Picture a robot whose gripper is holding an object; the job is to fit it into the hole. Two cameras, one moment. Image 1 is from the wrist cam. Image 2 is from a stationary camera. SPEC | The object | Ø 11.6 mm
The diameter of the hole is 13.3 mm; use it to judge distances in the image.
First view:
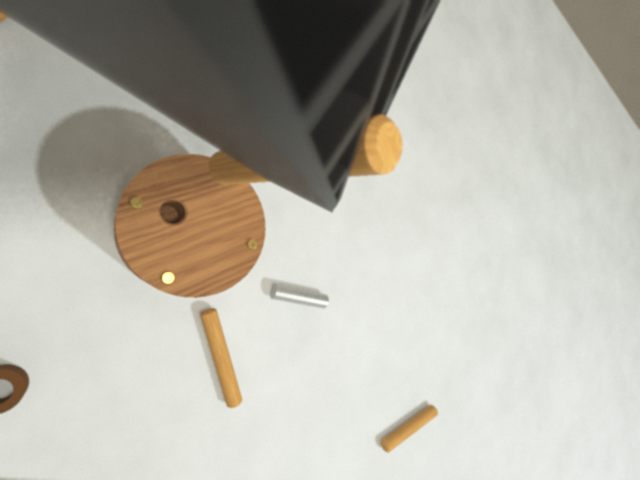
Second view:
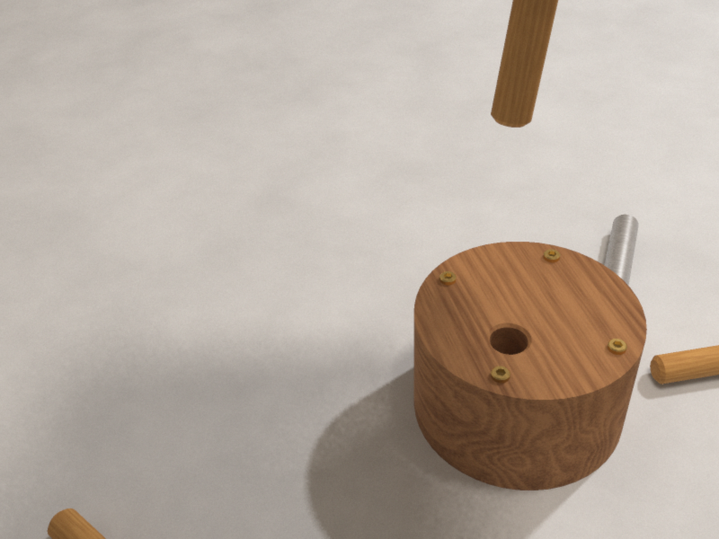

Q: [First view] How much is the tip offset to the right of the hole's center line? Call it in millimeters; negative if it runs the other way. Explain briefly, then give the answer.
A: Tip at (222, 168), hole at (173, 211)
Gap along the axis ≈ 83.7 mm
Pushed straight in, it lands at (179, 201)
Its miss has a component of 6.0 px to the right
Scale that way ≈ 1.94 px/mm
Offset = 6.0 / 1.94 = 3.1 mm
Answer: +3.1
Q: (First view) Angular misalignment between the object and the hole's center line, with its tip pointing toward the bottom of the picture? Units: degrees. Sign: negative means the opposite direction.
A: -7
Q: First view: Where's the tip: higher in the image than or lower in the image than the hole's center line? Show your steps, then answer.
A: Tip at (222, 168), hole at (173, 211)
Gap along the axis ≈ 83.7 mm
Pushed straight in, it lands at (179, 201)
Its miss has a component of 10.5 px toward the top of the picture
Scale that way ≈ 1.8 px/mm
Offset = 10.5 / 1.8 = 5.8 mm
Answer: Higher
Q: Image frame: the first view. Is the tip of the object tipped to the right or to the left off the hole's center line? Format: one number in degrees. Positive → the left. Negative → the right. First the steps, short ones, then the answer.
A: Tip at (222, 168)
50 mm back along its center line: (317, 154)
If it were straight, that would be at (285, 119)
The difference has a component of 35.9 px to the right
At about 3.81 px/mm, that's 35.9 / 3.81 = 9.4 mm
Its rear end leans asin(9.4 / 50) = 11° that way, so its tip points to the left
Answer: +11
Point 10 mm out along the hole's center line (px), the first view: (176, 209)
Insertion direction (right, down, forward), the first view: [-0.53, 0.05, 0.85]
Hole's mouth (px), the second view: (509, 338)
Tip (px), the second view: (509, 122)
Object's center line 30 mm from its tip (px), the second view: (532, 15)
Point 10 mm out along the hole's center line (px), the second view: (511, 317)
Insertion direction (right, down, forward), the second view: [0.04, 0.76, 0.65]
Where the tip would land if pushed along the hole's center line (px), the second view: (492, 331)
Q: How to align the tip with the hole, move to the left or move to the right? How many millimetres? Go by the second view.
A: Right, 6.1 mm
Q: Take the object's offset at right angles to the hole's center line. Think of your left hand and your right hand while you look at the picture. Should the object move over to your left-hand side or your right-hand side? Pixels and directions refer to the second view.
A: It should move over to the right-hand side.
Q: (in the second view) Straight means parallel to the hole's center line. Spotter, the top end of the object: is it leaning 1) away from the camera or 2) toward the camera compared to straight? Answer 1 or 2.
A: 1
